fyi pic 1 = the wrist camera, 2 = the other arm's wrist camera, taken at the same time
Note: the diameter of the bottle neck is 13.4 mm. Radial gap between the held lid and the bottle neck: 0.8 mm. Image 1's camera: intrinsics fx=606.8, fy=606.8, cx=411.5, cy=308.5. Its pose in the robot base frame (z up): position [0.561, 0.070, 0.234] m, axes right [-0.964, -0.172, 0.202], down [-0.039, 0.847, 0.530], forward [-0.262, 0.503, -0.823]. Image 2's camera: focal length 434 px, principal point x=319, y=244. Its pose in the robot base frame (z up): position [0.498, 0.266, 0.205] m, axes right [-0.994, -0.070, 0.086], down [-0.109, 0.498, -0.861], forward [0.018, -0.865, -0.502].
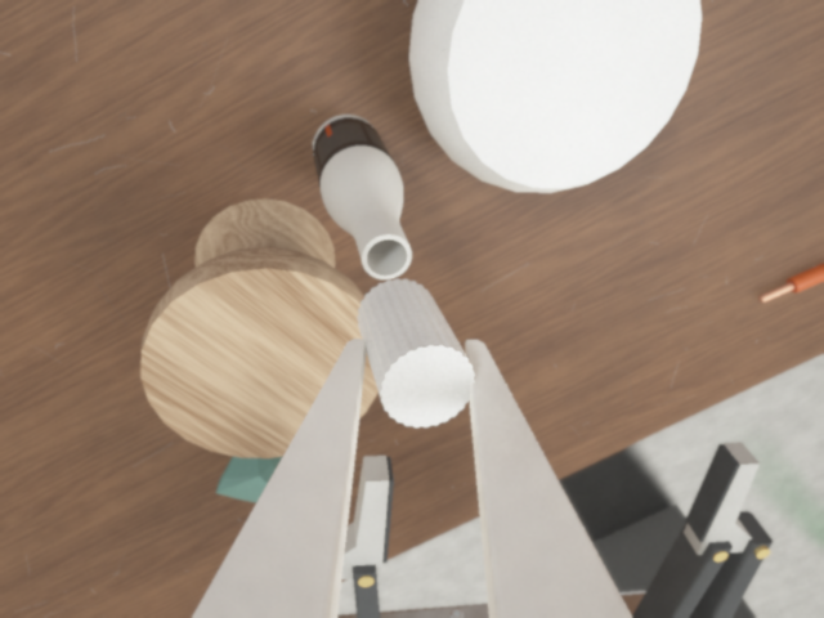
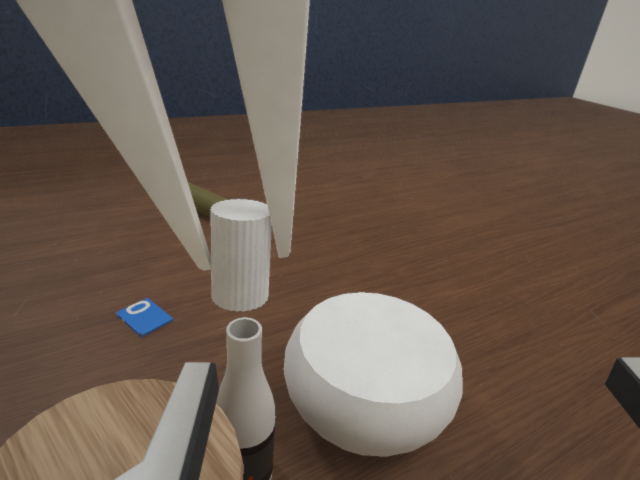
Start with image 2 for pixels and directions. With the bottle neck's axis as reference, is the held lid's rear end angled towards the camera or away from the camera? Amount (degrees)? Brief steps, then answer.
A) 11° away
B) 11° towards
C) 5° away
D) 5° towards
If it were straight, the held lid would be seen about 53° from end-on
It's seen about 58° from end-on
Its rear end leans 58 - 53 = 5° away from the camera, so its leading end points towards the camera
=> C
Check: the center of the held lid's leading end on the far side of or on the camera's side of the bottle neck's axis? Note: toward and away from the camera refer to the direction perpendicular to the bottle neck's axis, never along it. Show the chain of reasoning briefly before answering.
Image 2: leading end at x=240, y=295, bottle neck at x=244, y=328
Image 1: leading end at x=396, y=314, bottle neck at x=387, y=257
Let g be the gap along the axis, d the offset away from image 2's camera, and s the offset to the right in image 2
s ≈ -1.4 mm
In image 2 it looks 11.2 mm out along the axis: 0.75 g + 0.66 d = 11.2
In image 1 it looks 13.8 mm out along the axis: 0.49 g - 0.85 d + 0.21 s = 13.8
Solving: g = 19.6 mm, d = -5.3 mm
=> camera's side
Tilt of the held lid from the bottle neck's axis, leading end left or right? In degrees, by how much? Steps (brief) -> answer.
Leading end at x=240, y=295
30 mm back along its center line: x=241, y=215
If it were straight, that would be at x=239, y=218
The difference has a component of 2.4 px right
At about 3.23 px/mm, that's 2.4 / 3.23 = 0.7 mm
Its rear end leans asin(0.7 / 30) = 1° that way, so its leading end points left
=> 1° left
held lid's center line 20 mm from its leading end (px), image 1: x=414, y=356
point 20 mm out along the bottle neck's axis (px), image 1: x=401, y=296
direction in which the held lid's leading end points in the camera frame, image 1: [-0.22, -0.44, 0.87]
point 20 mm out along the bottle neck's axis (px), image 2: x=244, y=285
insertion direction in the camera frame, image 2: [-0.09, 0.86, 0.50]
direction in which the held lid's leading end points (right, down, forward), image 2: [-0.09, 0.91, 0.41]
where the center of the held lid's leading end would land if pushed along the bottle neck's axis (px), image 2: x=240, y=338
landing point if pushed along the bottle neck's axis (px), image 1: x=383, y=275
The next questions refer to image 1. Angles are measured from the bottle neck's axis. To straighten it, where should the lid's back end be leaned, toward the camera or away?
It should be leaned away from the camera.
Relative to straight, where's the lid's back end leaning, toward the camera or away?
It's leaning toward the camera.
